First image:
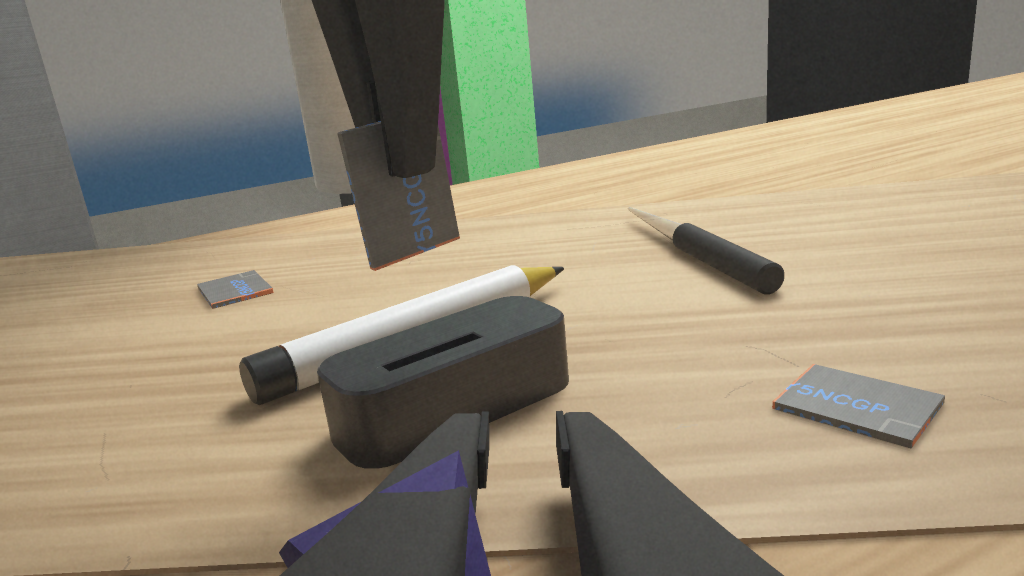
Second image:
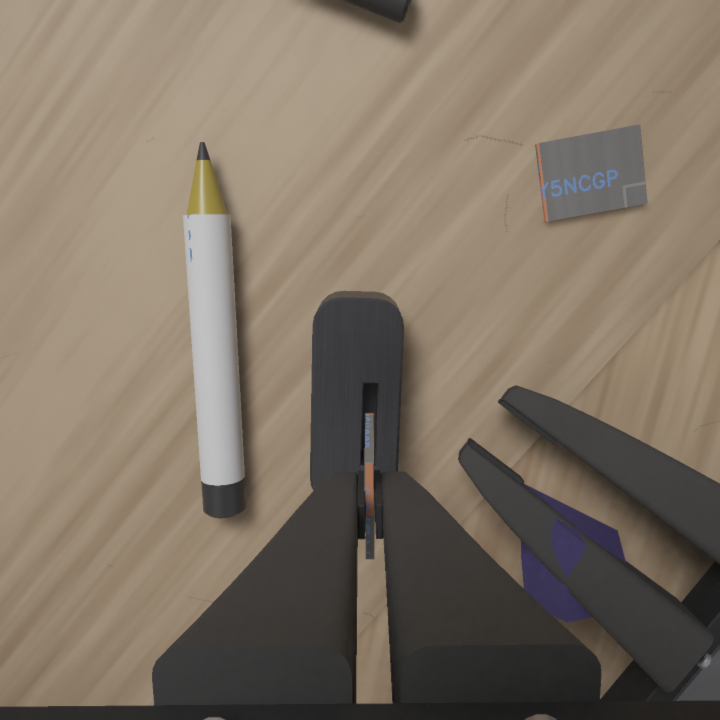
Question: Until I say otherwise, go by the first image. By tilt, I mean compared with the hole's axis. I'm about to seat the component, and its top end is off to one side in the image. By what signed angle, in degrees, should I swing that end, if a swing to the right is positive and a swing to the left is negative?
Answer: 4°
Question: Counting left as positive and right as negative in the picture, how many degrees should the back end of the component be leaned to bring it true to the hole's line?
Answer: -4°
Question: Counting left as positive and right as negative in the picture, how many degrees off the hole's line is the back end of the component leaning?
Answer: 4°
